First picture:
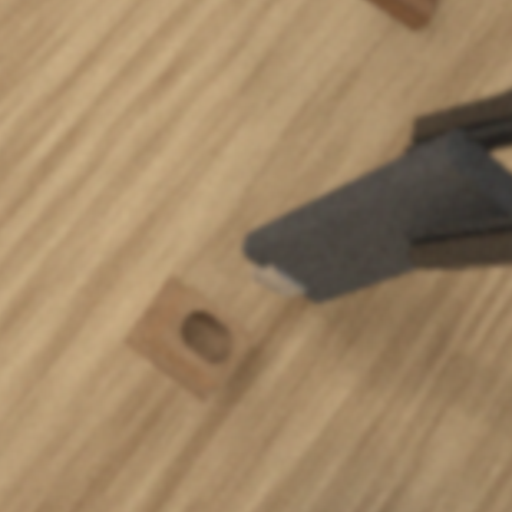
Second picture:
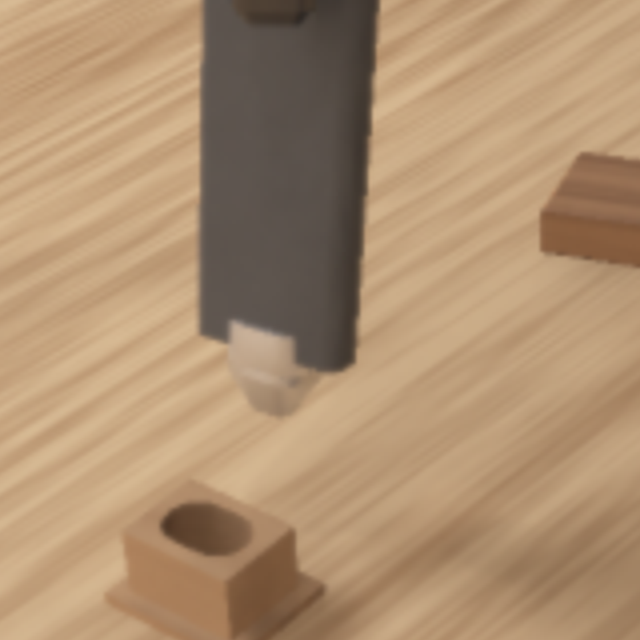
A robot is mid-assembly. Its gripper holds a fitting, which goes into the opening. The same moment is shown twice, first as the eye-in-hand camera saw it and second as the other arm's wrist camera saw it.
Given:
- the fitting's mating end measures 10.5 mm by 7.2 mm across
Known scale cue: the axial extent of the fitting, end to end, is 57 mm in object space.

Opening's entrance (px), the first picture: (207, 336)
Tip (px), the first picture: (263, 277)
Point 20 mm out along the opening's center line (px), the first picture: (258, 331)
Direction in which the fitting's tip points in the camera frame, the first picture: [-0.60, 0.14, 0.79]
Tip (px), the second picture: (273, 407)
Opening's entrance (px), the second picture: (207, 528)
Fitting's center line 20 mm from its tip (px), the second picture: (280, 231)
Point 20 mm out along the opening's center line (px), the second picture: (190, 370)
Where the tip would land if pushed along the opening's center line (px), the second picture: (278, 471)
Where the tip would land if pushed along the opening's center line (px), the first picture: (242, 282)
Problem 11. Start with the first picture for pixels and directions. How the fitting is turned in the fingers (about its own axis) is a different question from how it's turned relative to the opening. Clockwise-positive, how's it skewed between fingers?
+28°
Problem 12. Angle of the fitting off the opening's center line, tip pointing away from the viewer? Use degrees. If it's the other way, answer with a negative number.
-6
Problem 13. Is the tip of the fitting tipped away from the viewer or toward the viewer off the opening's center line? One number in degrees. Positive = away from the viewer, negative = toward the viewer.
-6
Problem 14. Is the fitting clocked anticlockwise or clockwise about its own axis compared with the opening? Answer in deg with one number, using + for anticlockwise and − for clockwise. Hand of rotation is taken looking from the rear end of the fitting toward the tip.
8
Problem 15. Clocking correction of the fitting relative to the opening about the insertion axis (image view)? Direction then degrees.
CW 8 deg
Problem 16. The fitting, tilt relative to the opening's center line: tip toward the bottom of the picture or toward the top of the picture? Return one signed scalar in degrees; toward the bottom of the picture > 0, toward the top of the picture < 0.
6
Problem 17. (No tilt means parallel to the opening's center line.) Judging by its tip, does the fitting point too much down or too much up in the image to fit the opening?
down
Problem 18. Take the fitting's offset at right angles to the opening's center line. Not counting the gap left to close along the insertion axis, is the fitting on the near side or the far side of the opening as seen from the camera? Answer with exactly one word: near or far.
far
